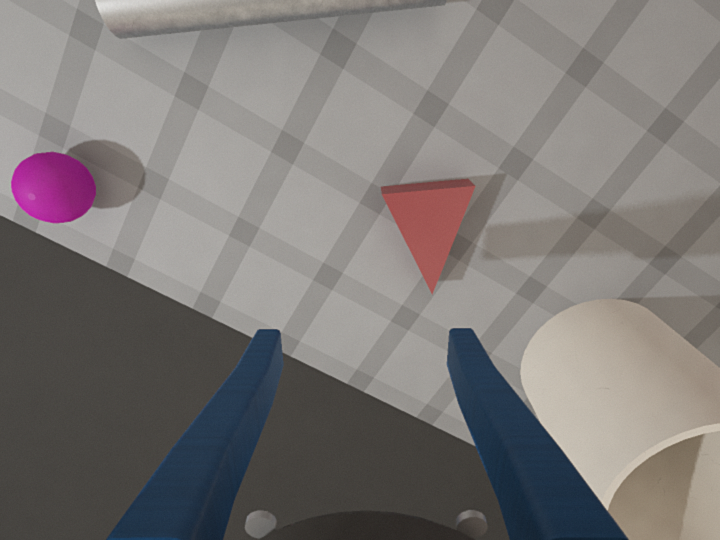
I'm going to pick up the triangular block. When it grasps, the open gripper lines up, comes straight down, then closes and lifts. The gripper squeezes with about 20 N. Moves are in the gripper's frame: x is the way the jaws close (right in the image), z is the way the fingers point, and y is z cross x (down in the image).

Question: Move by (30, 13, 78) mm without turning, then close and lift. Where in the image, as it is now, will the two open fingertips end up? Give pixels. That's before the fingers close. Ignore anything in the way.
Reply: (366, 286) and (479, 286)

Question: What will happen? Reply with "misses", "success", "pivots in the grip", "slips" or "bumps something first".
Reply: success
